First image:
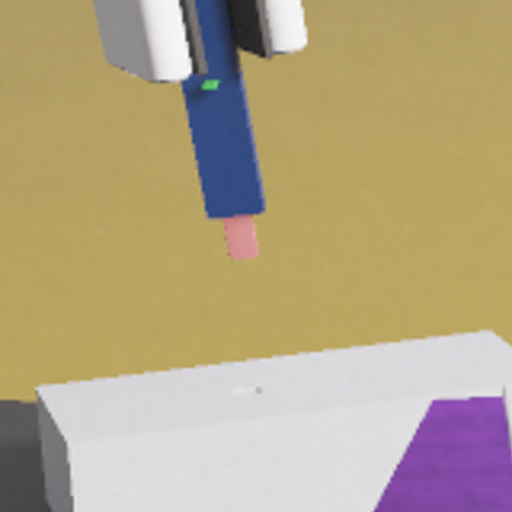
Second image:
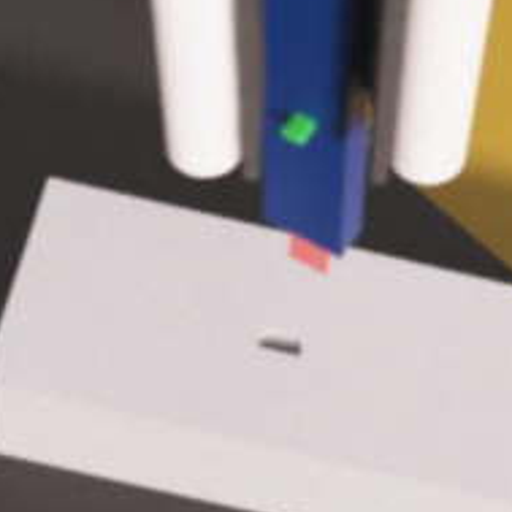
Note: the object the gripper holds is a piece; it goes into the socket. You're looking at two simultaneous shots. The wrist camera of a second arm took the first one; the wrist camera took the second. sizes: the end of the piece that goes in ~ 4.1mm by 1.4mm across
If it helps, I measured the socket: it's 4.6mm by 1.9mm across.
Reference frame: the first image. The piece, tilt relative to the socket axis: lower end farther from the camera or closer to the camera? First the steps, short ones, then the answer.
If it were straight, the piece would be seen about 74° from end-on
It's seen about 72° from end-on
Its upper end leans 74 - 72 = 2° closer to the camera, so its lower end points farther from the camera
So: farther
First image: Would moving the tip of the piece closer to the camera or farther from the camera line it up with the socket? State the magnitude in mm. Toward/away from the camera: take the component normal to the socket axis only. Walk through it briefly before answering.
The first image: lower end at [245, 256], socket at [246, 390]
The second image: lower end at [311, 261], socket at [280, 342]
Let g be the gap along the axis, d the offset away from the first image's camera, and s the offset to the right in the first image
s ≈ 0.8 mm
In the first image it looks 18.4 mm out along the axis: 0.94 g + 0.33 d = 18.4
In the second image it looks 7.9 mm out along the axis: 0.45 g + 0.88 d - 0.17 s = 7.9
Solving: g = 20.0 mm, d = -1.1 mm
So: 1.1 mm farther
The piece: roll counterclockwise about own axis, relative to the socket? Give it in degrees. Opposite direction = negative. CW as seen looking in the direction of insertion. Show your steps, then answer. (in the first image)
Across its lower end, its midline runs from [230, 258] to [259, 255]
Matched to the socket, that would run from [231, 260] to [259, 253]
So it's rolled about 21° clockwise
So: -21
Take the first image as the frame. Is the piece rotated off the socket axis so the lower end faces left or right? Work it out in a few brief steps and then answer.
Lower end at [245, 256]
30 mm back along its center line: [204, 39]
If it were straight, that would be at [233, 35]
The difference has a component of 28.5 px left
At about 7.66 px/mm, that's 28.5 / 7.66 = 3.7 mm
Its upper end leans asin(3.7 / 30) = 7° that way, so its lower end points right
So: right
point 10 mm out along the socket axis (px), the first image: [242, 323]
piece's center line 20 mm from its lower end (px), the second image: [314, 137]
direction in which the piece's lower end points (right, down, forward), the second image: [-0.02, 0.55, 0.84]
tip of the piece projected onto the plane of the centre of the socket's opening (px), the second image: [283, 354]
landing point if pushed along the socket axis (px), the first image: [252, 392]
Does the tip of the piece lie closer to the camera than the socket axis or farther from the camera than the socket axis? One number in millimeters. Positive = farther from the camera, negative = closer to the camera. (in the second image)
-1.2
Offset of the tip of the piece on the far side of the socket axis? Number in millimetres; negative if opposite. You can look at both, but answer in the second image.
-1.2
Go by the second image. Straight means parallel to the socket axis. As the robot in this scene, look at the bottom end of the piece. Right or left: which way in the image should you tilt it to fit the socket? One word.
left
